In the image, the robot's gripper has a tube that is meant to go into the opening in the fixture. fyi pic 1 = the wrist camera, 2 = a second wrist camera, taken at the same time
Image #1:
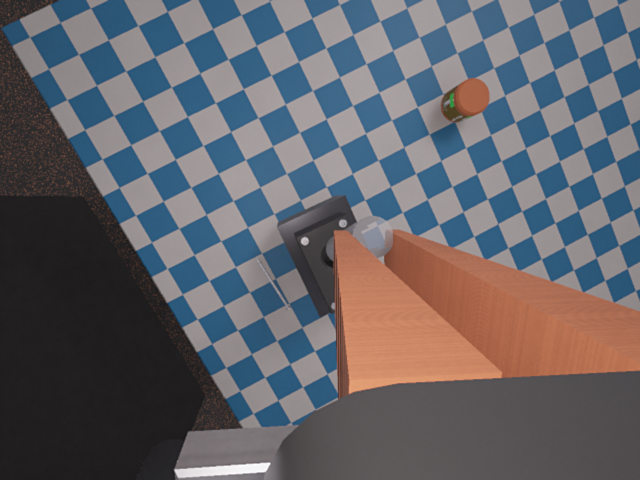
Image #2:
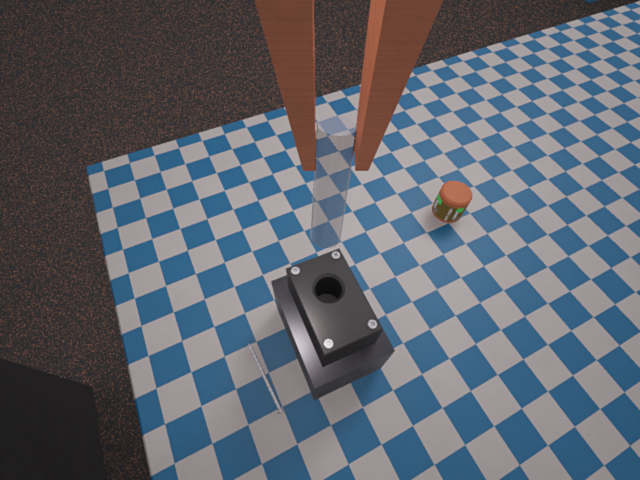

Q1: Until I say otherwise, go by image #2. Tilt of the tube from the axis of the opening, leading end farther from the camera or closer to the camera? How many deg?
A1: closer, 12°
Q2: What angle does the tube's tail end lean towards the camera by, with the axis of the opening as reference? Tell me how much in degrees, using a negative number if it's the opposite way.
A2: -12
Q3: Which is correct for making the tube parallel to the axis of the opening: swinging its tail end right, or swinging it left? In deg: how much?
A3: left, 1°
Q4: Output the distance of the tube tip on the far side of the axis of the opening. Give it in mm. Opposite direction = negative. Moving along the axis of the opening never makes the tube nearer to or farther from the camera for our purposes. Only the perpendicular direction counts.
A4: 12.0
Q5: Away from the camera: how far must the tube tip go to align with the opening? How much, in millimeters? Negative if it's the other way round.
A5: -12.0
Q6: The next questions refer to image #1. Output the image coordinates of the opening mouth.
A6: (335, 256)
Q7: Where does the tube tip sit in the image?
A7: (340, 248)
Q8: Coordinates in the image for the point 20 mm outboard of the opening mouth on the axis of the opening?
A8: (339, 260)
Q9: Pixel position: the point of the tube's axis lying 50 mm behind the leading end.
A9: (359, 241)
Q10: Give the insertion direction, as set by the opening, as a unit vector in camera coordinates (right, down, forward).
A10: [-0.10, -0.12, 0.99]
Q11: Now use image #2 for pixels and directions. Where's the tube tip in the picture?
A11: (325, 237)
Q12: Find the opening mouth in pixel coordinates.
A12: (328, 288)
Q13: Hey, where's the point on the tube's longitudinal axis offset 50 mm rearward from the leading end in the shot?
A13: (332, 168)
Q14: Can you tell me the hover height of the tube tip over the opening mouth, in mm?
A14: 46.3 mm
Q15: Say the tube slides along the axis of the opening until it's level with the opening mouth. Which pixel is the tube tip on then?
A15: (323, 271)
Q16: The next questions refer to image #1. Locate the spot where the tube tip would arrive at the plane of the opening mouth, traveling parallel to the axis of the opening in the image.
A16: (330, 240)
